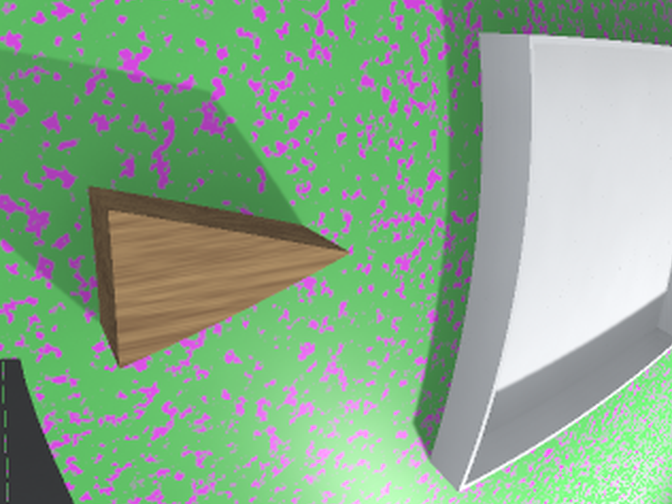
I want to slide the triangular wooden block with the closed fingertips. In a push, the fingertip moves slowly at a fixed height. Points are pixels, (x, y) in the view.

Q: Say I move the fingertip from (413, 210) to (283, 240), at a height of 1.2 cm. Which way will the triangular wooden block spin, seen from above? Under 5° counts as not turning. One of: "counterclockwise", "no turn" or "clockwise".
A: no turn
